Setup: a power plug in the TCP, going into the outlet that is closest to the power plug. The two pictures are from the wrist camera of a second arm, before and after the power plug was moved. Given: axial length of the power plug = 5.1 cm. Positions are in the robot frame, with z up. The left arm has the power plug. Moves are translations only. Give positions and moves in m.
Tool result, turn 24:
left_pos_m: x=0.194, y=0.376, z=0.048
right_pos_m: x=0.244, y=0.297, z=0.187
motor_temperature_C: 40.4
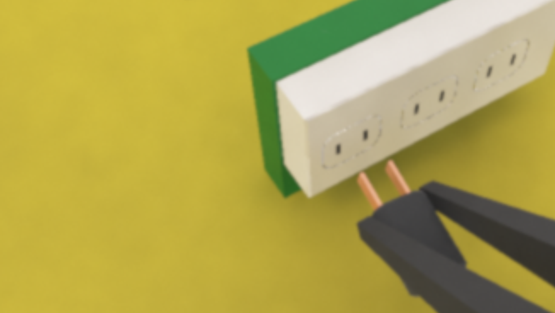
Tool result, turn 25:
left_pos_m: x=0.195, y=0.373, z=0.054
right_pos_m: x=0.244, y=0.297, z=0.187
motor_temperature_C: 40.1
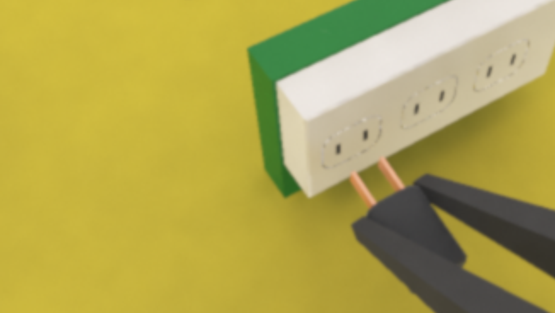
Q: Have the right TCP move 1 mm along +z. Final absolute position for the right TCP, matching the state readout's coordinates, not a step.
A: x=0.244, y=0.297, z=0.188
